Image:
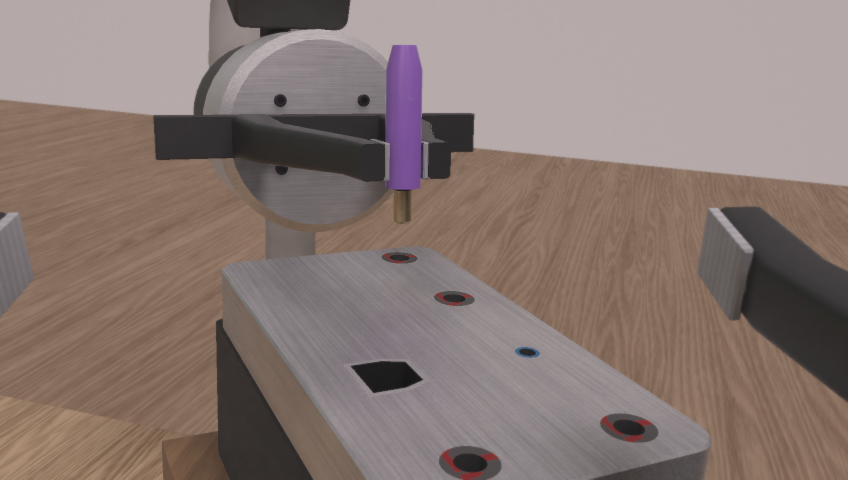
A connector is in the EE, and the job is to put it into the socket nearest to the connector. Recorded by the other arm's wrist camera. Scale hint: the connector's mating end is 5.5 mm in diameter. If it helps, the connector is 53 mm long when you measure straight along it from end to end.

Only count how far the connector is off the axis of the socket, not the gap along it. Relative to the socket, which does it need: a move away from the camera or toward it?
toward
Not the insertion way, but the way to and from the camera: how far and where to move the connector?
5 mm closer to the camera
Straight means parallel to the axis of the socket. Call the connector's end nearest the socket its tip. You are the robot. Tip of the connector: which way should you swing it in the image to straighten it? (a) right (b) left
b
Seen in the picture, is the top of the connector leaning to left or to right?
left
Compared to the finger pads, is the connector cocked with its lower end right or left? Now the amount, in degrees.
0.0 degrees
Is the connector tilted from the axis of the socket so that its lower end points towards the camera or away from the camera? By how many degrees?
4.5 degrees towards
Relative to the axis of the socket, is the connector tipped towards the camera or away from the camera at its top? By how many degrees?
4.5 degrees away
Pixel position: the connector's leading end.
(402, 222)
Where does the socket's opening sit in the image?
(399, 257)
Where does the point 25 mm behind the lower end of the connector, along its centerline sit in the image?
(403, 140)
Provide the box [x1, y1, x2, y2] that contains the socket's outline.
[389, 254, 409, 260]
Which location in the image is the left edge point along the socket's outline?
(389, 257)
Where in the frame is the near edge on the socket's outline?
(399, 260)
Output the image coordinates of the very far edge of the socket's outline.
(399, 254)
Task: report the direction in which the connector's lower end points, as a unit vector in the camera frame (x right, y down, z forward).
[-0.02, 0.98, 0.21]
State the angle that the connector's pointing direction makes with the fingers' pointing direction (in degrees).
90.0
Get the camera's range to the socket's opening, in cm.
24.6 cm
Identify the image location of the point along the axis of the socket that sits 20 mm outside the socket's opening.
(402, 193)
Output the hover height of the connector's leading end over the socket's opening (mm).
10
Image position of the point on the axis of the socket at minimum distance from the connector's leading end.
(401, 227)
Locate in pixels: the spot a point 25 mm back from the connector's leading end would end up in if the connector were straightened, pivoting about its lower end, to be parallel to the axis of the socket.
(406, 141)
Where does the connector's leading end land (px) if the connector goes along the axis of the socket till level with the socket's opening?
(400, 252)
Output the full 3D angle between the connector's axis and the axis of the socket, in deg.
5.0
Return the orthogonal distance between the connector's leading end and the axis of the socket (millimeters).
5
